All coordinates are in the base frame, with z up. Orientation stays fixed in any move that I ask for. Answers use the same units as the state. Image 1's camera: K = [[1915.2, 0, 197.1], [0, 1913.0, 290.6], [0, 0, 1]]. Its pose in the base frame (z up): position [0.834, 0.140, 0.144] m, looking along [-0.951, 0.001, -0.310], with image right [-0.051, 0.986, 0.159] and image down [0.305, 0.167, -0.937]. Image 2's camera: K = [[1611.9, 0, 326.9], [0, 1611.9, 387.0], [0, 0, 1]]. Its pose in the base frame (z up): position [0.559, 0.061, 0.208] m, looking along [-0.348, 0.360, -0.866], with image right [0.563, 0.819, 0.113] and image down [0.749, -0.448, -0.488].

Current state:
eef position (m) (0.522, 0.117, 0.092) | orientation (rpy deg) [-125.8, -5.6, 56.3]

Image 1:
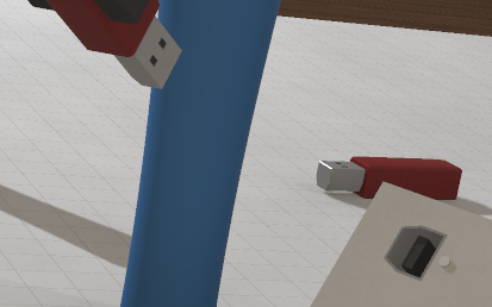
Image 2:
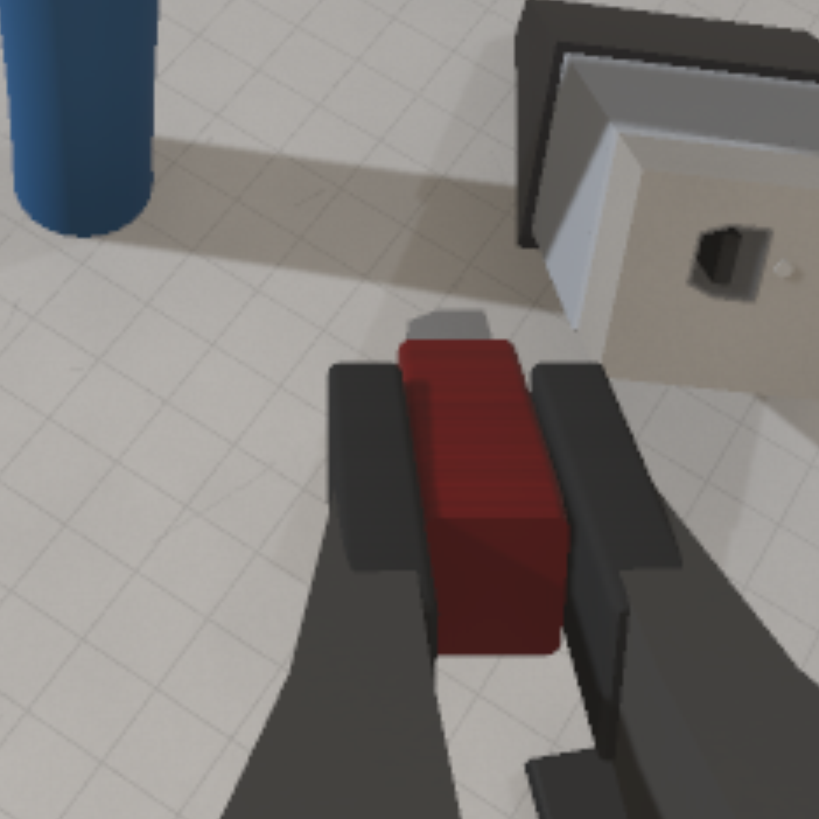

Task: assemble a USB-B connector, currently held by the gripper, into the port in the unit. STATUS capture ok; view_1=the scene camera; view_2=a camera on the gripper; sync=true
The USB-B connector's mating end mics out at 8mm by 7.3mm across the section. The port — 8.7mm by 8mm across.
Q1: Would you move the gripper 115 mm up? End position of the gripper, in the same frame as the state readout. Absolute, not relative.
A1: (0.522, 0.117, 0.207)
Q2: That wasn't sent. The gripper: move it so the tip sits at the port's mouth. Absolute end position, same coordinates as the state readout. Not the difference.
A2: (0.521, 0.167, 0.067)
